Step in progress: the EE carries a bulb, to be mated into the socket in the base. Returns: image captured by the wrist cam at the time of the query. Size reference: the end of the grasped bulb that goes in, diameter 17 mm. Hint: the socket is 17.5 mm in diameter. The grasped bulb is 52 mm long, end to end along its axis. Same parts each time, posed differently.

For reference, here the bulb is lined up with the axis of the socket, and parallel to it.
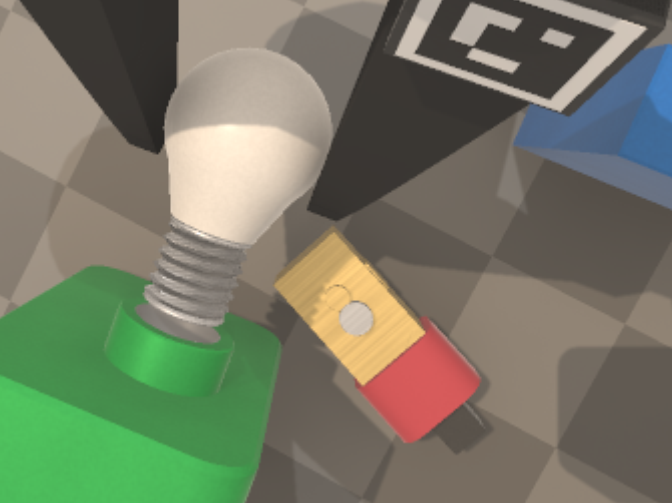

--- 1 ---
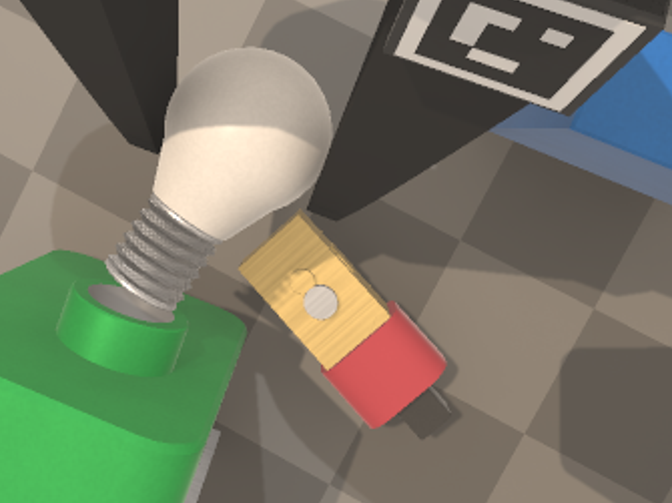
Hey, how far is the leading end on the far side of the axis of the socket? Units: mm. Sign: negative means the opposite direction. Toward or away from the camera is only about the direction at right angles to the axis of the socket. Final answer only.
2.1
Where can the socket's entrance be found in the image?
(131, 302)

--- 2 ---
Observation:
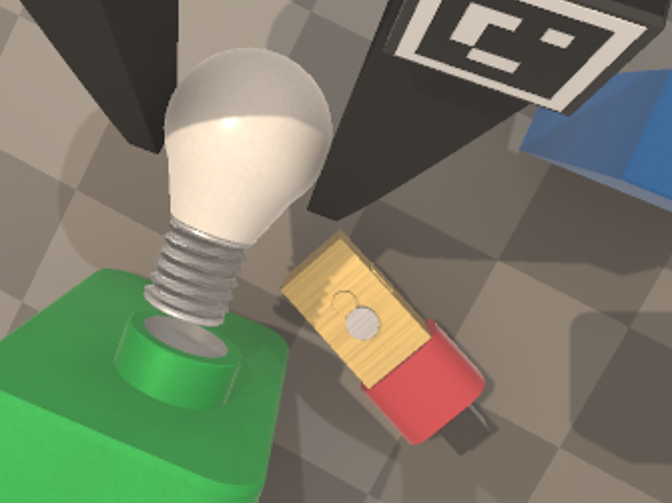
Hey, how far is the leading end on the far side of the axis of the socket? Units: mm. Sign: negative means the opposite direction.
-2.9
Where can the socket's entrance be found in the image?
(186, 335)

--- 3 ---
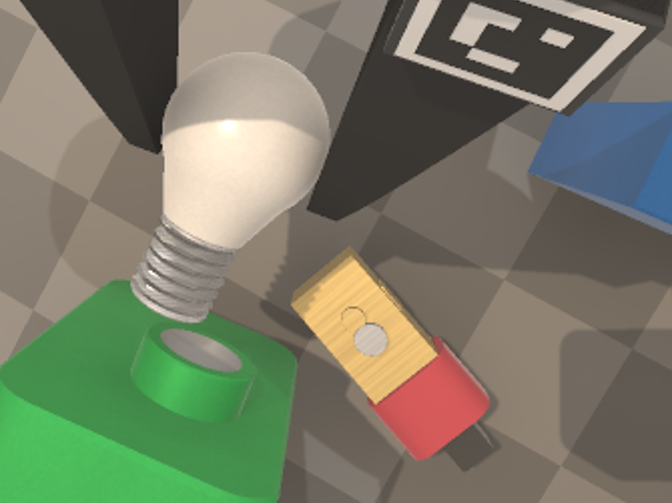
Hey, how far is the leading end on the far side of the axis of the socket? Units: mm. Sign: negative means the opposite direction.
-2.5
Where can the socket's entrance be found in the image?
(201, 349)

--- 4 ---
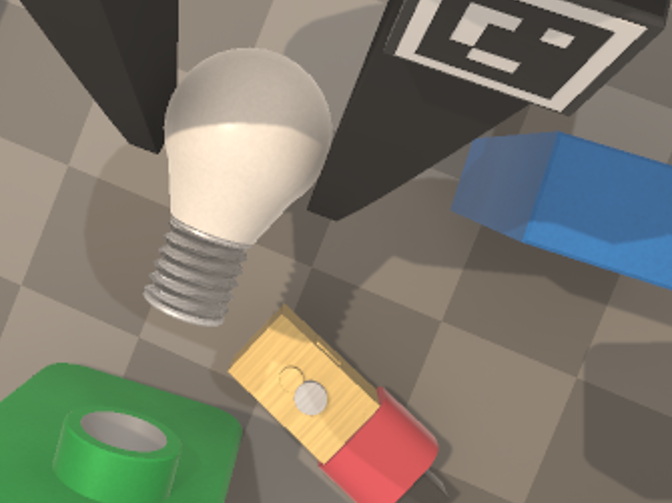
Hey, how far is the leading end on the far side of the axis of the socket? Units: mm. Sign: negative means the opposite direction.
-2.1
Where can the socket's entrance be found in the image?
(124, 430)
